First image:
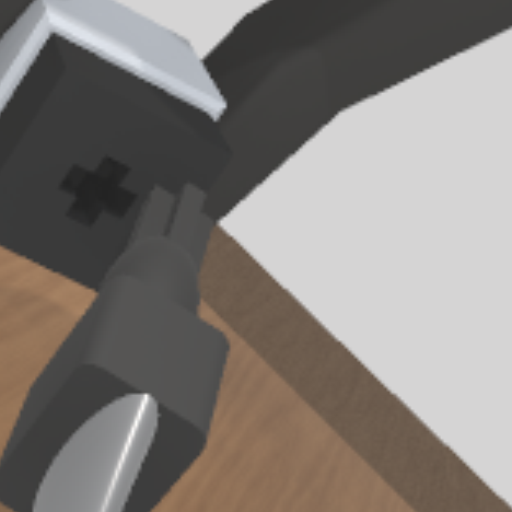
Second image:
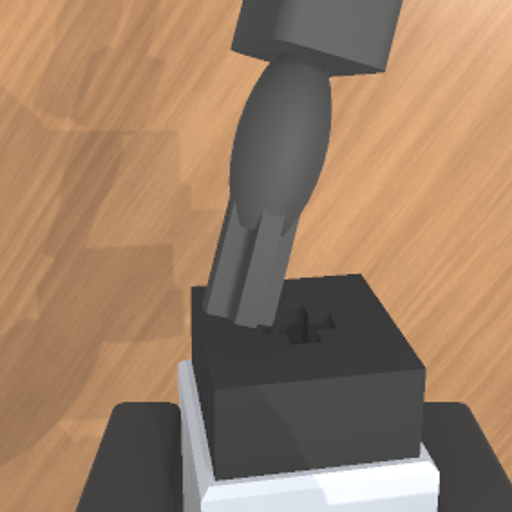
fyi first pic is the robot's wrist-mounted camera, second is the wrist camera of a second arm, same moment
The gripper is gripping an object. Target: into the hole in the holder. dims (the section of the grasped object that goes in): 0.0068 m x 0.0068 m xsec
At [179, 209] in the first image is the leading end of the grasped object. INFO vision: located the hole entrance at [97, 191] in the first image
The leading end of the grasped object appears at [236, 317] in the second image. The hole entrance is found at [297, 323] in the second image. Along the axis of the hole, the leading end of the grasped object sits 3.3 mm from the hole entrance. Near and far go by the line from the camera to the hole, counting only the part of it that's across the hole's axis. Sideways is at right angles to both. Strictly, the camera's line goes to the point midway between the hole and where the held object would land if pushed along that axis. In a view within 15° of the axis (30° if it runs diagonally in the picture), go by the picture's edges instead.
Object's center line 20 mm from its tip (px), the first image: [140, 327]
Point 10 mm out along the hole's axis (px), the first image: [115, 241]
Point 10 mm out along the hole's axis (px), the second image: [299, 235]
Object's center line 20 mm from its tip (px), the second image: [286, 119]
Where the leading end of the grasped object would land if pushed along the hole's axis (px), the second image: [236, 347]
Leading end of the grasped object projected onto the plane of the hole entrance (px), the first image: [172, 193]
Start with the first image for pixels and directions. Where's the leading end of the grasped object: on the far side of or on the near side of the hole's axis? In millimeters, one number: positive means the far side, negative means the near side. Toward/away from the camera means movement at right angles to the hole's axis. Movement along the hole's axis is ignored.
+3
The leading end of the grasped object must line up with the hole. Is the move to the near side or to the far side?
Near side
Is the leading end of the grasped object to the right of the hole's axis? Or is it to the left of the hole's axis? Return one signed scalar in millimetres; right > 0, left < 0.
+7
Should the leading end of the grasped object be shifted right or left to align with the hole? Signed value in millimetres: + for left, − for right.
+7
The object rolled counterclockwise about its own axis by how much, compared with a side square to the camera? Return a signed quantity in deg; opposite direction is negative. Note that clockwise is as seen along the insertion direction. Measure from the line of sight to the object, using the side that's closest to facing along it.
-15
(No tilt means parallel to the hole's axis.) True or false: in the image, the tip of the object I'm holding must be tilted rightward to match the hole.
False
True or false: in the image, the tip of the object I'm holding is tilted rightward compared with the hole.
True
